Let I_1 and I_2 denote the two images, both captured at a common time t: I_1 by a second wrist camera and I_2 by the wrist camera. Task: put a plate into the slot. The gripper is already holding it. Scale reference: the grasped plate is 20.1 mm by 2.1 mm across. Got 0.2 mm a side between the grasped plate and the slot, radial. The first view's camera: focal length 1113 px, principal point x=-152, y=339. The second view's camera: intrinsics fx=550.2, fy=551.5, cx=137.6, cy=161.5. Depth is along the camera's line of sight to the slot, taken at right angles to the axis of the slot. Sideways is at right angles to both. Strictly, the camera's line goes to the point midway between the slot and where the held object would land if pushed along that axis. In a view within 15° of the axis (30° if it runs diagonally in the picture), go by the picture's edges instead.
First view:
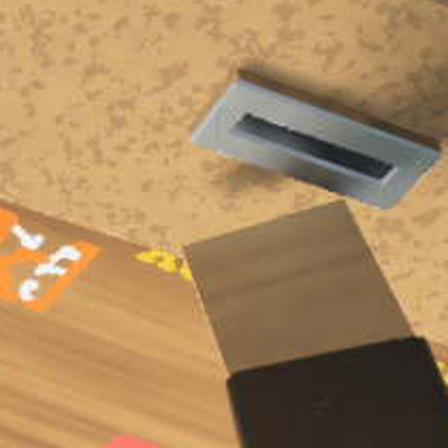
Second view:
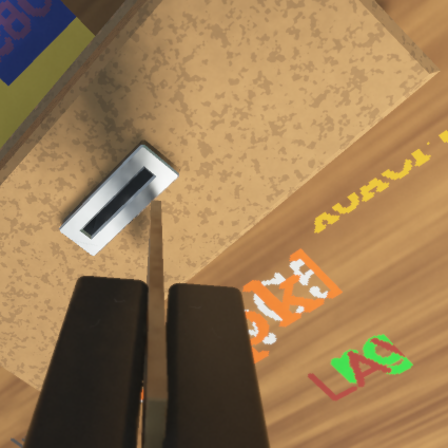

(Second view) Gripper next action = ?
Swing the plate's back end 10° away from the camera, pivoting on its tip. Twist it 39° clockwise, as seen from its back end. Shift the plate 9.0 mm left and 6.5 mm towards the camera. Then slide it straight in.
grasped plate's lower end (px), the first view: x=261, y=227
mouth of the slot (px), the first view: x=315, y=150
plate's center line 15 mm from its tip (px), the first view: x=300, y=315
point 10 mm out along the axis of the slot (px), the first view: x=328, y=207
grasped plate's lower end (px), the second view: x=153, y=244
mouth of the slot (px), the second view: x=116, y=204
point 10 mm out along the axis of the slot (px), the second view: x=111, y=230
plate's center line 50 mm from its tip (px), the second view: x=152, y=414
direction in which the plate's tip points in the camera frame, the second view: [0.03, -0.28, 0.96]
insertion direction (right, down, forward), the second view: [0.08, -0.44, 0.90]
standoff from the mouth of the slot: 3.2 mm
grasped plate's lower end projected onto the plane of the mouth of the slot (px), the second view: x=154, y=236
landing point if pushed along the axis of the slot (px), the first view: x=258, y=209
